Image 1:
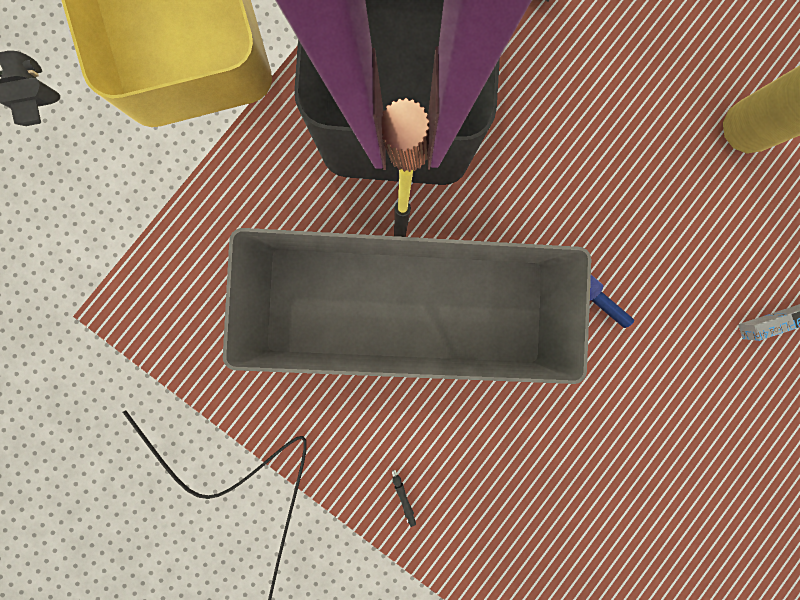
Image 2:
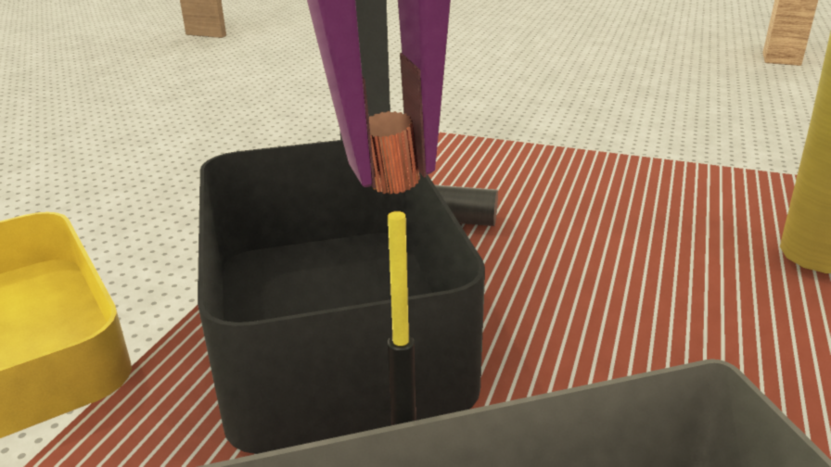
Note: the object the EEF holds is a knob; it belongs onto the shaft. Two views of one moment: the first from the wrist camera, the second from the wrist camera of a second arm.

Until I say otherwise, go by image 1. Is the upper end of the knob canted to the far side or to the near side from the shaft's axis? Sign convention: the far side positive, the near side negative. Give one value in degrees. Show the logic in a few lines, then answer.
Leading end at (408, 150)
20 mm back along its center line: (404, 126)
If it were straight, that would be at (412, 120)
The difference has a component of 6.5 px to the near side
At about 3.0 px/mm, that's 6.5 / 3.0 = 2.2 mm
Its upper end leans asin(2.2 / 20) = 6° that way, so its leading end points to the far side
So: -6
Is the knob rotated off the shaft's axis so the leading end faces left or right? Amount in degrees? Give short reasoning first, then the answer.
Leading end at (408, 150)
20 mm back along its center line: (404, 126)
If it were straight, that would be at (412, 120)
The difference has a component of 7.4 px left
At about 3.03 px/mm, that's 7.4 / 3.03 = 2.4 mm
Its upper end leans asin(2.4 / 20) = 7° that way, so its leading end points right
So: 7 deg right
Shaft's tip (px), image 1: (406, 169)
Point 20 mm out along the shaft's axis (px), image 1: (408, 145)
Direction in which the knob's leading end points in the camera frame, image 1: [0.10, -0.08, 0.99]
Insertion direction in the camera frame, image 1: [-0.04, 0.01, 1.00]
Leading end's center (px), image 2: (395, 179)
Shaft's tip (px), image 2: (396, 215)
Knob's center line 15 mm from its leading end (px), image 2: (389, 140)
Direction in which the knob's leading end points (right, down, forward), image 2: [0.11, 0.79, 0.60]
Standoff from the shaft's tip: 12.5 mm
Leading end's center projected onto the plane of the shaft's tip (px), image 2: (396, 213)
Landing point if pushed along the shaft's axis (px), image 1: (407, 165)
